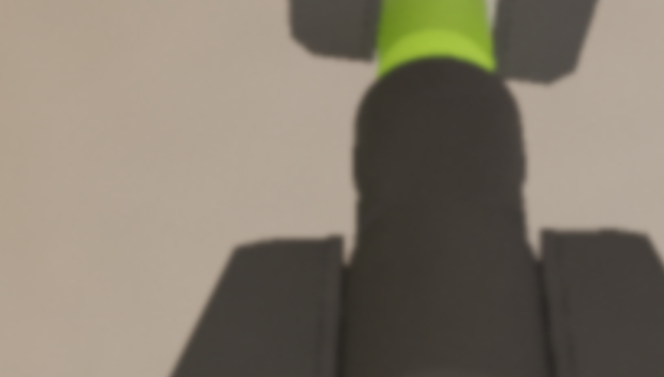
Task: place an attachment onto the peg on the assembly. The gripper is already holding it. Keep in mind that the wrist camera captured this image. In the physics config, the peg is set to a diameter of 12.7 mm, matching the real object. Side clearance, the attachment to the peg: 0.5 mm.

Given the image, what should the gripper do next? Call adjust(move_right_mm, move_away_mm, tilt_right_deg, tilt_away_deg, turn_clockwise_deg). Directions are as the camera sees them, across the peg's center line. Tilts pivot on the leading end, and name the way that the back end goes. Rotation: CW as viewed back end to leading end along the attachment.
adjust(-0.2, -0.3, 0, 0, 0)
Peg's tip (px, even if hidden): (435, 92)
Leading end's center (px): (438, 128)
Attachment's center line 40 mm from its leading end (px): (444, 351)
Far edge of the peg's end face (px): (436, 128)
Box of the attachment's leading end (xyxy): [353, 52, 522, 201]
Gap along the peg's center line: 8 mm
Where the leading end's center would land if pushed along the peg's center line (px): (437, 95)
